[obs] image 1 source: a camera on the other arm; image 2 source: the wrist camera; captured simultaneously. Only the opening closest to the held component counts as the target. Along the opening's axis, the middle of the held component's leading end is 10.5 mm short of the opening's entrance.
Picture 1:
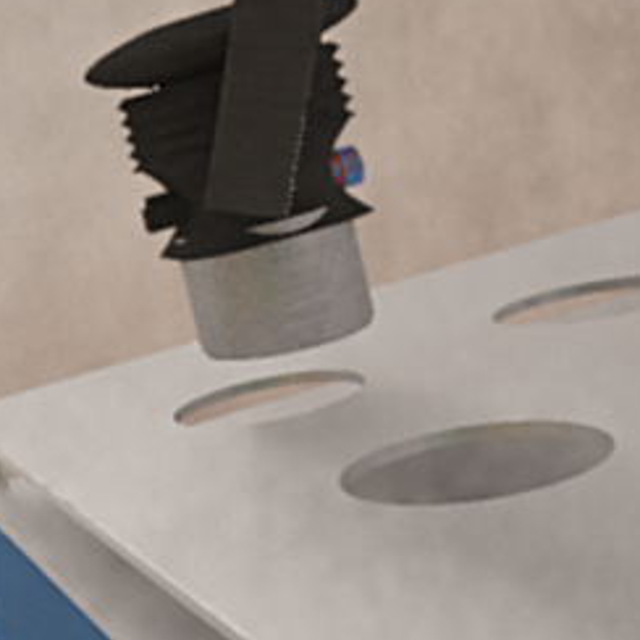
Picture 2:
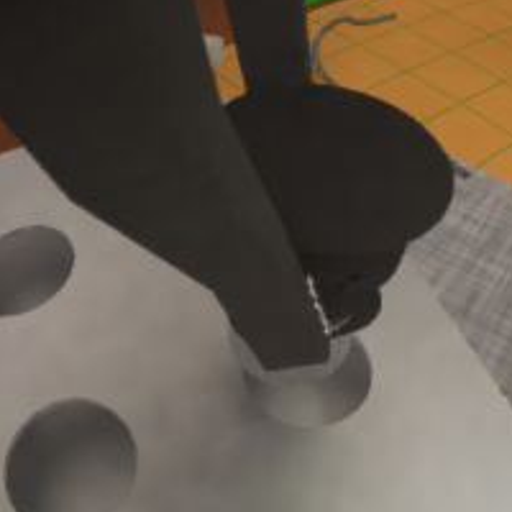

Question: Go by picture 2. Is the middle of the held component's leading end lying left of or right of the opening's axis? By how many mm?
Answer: left, 6.3 mm
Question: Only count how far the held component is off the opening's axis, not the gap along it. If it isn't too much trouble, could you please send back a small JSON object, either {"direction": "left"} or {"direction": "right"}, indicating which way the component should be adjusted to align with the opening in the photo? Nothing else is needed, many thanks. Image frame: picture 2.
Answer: {"direction": "right"}
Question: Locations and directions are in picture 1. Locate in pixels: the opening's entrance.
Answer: (266, 397)
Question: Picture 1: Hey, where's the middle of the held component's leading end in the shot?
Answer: (287, 337)
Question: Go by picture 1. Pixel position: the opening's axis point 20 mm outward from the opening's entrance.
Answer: (241, 291)
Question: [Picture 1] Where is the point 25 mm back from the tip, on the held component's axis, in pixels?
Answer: (255, 200)
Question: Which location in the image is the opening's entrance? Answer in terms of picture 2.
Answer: (307, 367)
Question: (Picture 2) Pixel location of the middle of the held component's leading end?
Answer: (288, 335)
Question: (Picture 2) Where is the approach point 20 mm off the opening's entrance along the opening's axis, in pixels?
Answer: (318, 320)
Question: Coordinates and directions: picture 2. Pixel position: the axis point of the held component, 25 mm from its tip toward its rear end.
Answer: (301, 264)
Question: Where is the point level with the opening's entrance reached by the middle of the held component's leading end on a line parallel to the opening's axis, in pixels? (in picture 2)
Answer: (284, 359)
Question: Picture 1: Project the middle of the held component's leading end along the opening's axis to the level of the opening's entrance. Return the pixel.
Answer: (301, 393)
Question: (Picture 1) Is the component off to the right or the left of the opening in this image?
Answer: The right
